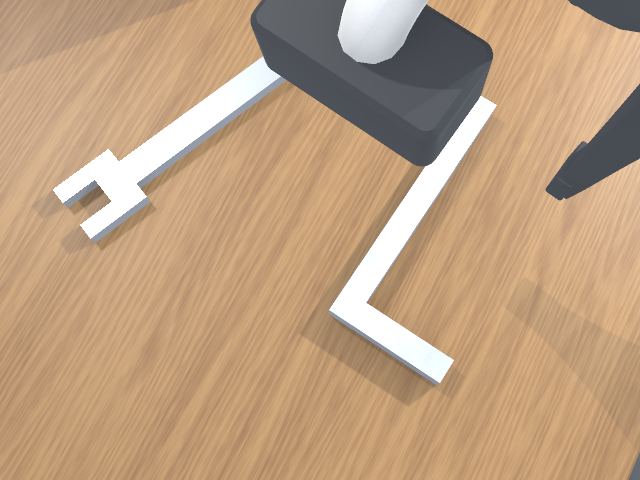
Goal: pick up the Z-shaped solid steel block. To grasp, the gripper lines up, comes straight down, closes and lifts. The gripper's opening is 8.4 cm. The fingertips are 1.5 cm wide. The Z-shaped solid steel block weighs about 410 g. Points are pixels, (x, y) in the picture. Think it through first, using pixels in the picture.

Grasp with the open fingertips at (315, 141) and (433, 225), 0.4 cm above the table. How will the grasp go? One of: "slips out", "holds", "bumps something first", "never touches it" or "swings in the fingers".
Way in: clear.
The fingers overlap it by 1.0 cm from their tips.
Width at the pads: 1.4 cm
Once gripped, the pads press on it head-on.
Weight: about 410 g
Center of mass: (414, 207), 0.1 cm horizontally from the middle of where it's gripped
The pads can hold that.
Answer: holds
